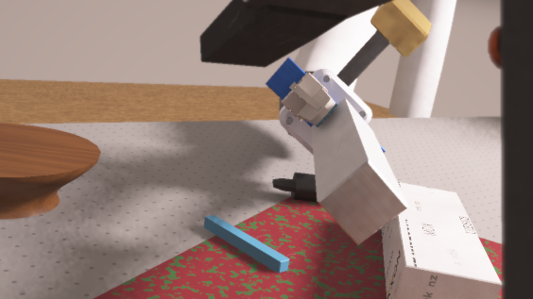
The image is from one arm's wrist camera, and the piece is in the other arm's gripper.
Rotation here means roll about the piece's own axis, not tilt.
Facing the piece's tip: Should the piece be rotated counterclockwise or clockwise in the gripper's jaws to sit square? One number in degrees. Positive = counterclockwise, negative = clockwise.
6
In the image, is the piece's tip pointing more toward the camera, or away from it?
Toward
